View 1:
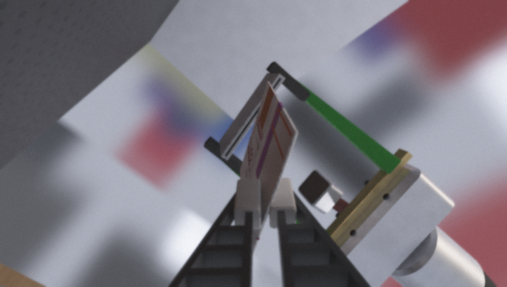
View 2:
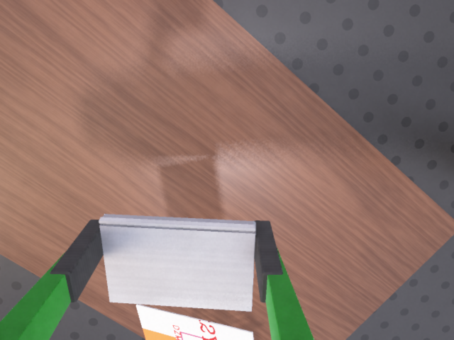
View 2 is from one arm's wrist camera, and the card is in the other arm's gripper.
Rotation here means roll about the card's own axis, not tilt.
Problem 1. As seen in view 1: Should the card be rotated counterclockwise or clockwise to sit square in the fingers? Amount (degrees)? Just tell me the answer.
Counterclockwise, 19 degrees

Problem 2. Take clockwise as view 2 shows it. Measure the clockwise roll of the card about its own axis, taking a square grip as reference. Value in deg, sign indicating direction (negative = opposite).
-19
